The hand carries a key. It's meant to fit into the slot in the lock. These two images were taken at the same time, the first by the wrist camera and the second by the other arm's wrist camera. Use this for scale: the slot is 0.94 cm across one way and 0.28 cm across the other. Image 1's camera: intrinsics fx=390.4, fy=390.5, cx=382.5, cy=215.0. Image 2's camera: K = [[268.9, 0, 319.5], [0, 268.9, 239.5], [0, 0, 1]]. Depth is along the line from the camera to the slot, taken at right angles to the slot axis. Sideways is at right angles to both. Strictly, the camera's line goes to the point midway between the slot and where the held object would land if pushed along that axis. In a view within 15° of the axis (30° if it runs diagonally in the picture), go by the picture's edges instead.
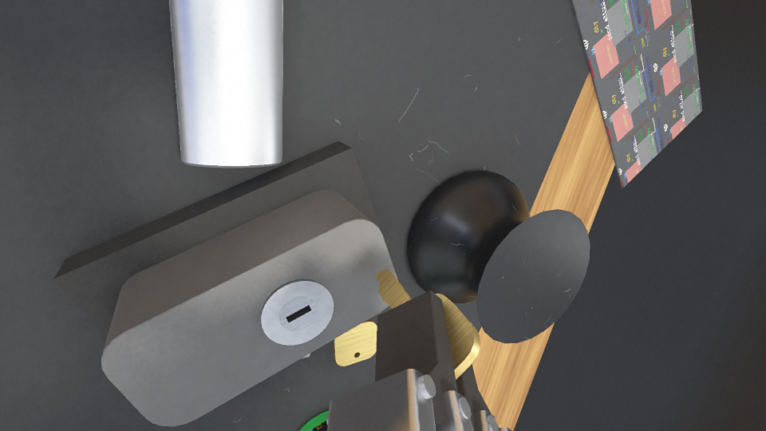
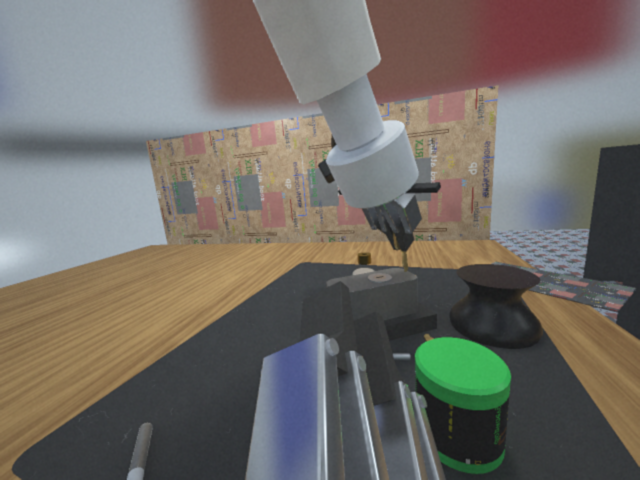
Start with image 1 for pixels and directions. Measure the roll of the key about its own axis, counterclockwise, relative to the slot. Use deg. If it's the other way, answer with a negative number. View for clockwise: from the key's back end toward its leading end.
+25.3

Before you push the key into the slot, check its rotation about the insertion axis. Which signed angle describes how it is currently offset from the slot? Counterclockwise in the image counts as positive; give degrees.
+25.3°

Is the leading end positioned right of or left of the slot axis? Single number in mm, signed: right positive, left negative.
+33

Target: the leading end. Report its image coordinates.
(379, 274)

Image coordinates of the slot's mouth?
(298, 313)

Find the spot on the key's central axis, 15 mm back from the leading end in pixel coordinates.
(393, 294)

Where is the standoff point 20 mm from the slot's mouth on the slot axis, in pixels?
(313, 346)

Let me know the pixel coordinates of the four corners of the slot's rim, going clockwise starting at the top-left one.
(285, 317), (309, 304), (311, 310), (288, 322)

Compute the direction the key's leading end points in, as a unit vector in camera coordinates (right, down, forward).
[-0.34, -0.35, 0.87]

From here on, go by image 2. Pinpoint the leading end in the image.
(405, 271)

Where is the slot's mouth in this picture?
(379, 277)

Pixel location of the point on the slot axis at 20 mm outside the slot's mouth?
(379, 260)

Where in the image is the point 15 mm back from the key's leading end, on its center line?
(404, 259)

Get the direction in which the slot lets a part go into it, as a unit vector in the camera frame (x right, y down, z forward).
[0.08, 0.97, 0.21]

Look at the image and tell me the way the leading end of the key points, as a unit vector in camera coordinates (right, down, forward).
[0.18, 0.96, 0.22]

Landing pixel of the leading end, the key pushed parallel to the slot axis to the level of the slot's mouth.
(405, 272)

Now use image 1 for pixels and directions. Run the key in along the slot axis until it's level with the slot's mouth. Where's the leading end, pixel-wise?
(378, 273)

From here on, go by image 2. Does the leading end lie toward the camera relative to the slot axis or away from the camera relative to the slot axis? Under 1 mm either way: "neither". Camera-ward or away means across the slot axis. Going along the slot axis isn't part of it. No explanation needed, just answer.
Away

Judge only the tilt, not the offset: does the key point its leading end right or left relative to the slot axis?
Right

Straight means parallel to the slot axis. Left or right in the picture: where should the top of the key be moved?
Right

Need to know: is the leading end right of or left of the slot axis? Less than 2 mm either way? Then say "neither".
Right

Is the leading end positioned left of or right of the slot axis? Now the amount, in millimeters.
Right, 30 mm
